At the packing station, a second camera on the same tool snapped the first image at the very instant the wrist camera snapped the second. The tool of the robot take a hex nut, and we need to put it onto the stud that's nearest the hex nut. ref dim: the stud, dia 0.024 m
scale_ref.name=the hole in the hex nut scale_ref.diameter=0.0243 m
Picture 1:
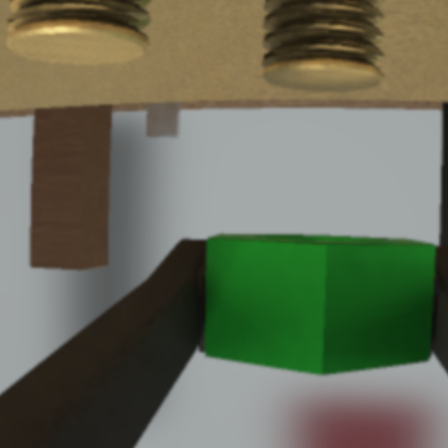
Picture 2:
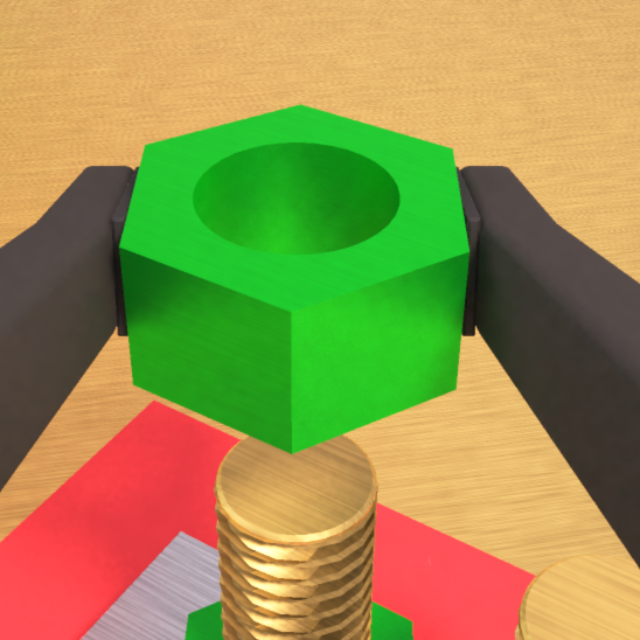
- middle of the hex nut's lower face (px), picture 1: (318, 237)
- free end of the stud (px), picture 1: (322, 81)
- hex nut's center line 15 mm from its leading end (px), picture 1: (316, 318)
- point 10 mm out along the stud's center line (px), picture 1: (321, 132)
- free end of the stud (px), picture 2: (296, 476)
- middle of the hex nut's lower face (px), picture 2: (296, 330)
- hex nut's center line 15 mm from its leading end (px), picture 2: (296, 232)
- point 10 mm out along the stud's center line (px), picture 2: (296, 424)
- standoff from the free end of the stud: 29.9 mm
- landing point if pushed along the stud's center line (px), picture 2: (297, 496)
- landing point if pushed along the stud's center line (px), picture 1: (322, 77)

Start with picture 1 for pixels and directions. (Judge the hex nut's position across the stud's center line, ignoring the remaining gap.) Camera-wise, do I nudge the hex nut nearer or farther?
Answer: farther

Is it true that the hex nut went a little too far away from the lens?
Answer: No

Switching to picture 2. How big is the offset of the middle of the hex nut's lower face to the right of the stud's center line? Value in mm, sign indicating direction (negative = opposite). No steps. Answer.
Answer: 0.1
